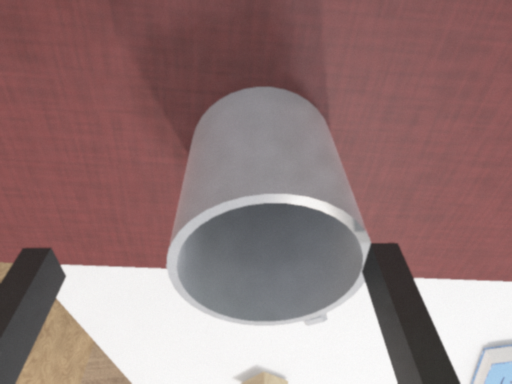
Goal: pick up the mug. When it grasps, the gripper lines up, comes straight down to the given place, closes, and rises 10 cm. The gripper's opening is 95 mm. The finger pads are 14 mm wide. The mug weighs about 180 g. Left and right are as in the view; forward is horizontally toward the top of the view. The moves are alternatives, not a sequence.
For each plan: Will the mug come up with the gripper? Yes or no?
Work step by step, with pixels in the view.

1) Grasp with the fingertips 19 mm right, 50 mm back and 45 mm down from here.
Open fingertips: [170, 253] and [359, 250]
Their height above the table: 42 mm
Way in: clear.
The fingers overlap it by 37 mm from their tips.
Width at the pads: 23 mm
Once gripped, the pads press on it head-on.
Weight: about 180 g
Center of mass: [269, 202], 27 mm horizontally from the middle of where it's gripped
The pads can hold that.
Answer: Yes

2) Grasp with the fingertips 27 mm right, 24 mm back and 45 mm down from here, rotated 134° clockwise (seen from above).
Open fingertips: [215, 263] and [372, 151]
Their height above the table: 42 mm
Way in: clear.
The fingers overlap it by 37 mm from their tips.
Width at the pads: 72 mm
Once gripped, the pads press on it head-on.
Weight: about 180 g
Center of mass: [269, 202], 5 mm horizontally from the middle of where it's gripped
The pads can hold that.
Answer: Yes
